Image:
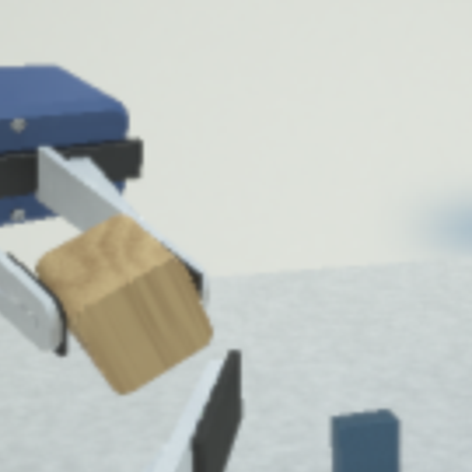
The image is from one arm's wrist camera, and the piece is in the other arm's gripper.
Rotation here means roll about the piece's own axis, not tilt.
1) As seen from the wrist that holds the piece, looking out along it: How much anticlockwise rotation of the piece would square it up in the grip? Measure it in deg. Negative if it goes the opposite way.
25
